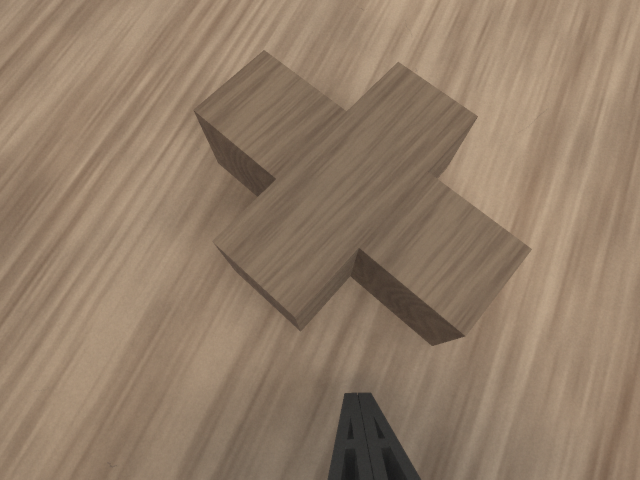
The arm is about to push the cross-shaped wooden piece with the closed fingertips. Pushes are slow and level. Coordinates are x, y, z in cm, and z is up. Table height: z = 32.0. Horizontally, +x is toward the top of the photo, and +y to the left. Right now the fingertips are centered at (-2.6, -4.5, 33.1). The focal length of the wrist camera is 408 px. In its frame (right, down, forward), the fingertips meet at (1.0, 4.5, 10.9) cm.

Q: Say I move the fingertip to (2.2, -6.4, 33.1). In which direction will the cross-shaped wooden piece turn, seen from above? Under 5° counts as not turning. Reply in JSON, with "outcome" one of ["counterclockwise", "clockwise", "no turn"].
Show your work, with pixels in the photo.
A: The push goes from (357, 407) to (418, 237).
In the photo, it goes mostly up.
The center of mass is at (348, 198). Projected to the push's height, it's at (347, 204).
The push's line passes right of the center of mass.
Pushing up, right of the center of mass, turns it counterclockwise.
Answer: {"outcome": "counterclockwise"}
